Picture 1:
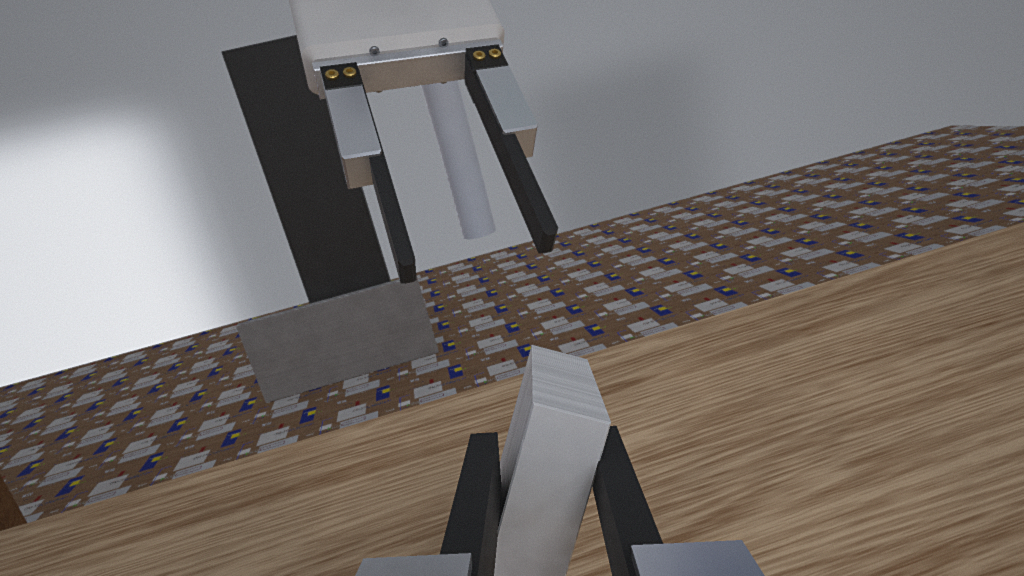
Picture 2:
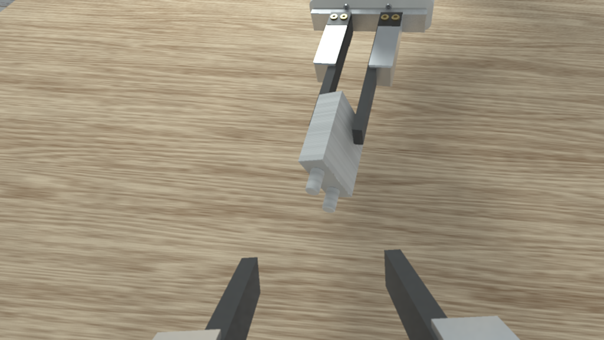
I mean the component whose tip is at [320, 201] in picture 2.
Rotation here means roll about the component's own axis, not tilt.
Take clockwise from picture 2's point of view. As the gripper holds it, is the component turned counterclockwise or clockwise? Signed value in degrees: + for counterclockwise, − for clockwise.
18

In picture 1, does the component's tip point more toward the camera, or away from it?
Away
